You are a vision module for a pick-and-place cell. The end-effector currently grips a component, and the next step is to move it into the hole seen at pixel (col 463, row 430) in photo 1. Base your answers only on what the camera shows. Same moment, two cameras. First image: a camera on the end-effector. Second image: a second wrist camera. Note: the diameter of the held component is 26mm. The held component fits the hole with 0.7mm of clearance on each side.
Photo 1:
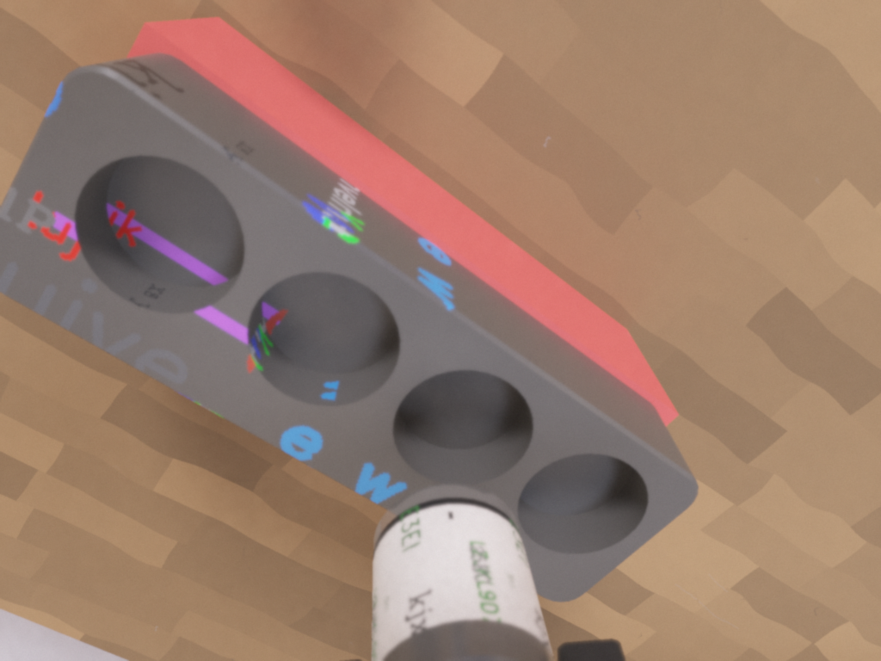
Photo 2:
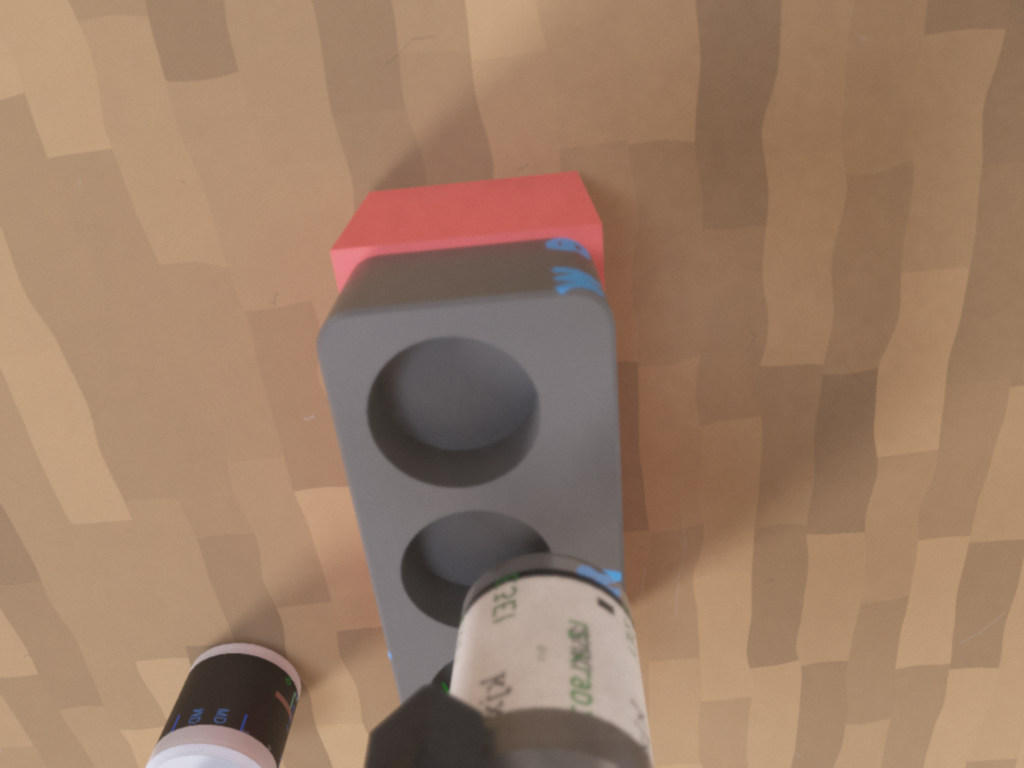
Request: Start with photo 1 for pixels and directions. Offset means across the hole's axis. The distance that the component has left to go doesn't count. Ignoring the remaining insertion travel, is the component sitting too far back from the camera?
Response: Yes.
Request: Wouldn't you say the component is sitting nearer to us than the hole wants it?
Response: No
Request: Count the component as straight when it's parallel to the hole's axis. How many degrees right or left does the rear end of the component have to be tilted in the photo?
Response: 4° left.
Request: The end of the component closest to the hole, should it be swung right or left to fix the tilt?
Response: It should be swung right.
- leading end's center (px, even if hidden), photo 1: (445, 533)
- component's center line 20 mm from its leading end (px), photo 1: (457, 627)
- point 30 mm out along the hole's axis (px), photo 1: (472, 547)
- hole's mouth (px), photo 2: (478, 573)
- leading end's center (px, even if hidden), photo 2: (546, 612)
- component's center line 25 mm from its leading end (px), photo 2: (546, 753)
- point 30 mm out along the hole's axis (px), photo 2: (473, 719)
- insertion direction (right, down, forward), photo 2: [-0.02, -0.45, 0.89]
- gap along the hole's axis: 1.51 cm
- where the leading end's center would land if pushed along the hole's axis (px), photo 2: (541, 548)
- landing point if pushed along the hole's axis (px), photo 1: (443, 478)
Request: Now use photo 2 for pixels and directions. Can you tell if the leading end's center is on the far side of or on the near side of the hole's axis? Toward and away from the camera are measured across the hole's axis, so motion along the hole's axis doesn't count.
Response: near side
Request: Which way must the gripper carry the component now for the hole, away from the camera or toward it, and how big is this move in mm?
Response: Away from the camera, 5.2 mm.
